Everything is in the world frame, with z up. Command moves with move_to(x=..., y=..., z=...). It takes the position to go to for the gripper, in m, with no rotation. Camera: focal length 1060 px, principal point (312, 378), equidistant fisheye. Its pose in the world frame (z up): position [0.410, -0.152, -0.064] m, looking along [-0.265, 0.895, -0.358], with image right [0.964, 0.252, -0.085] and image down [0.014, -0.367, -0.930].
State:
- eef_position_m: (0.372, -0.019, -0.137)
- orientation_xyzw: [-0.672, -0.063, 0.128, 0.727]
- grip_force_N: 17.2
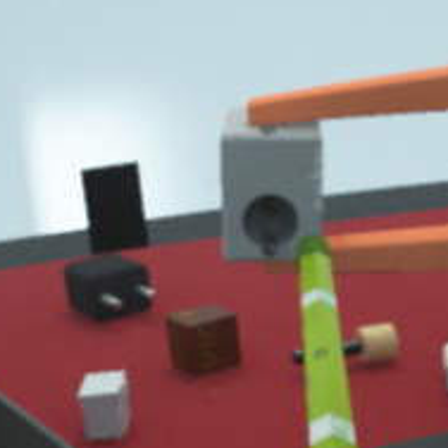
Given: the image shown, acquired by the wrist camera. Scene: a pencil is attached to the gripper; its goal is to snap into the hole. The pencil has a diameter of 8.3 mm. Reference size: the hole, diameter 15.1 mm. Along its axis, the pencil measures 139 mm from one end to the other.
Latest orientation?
[-0.672, -0.063, 0.128, 0.727]
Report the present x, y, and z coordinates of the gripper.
(0.372, -0.019, -0.137)
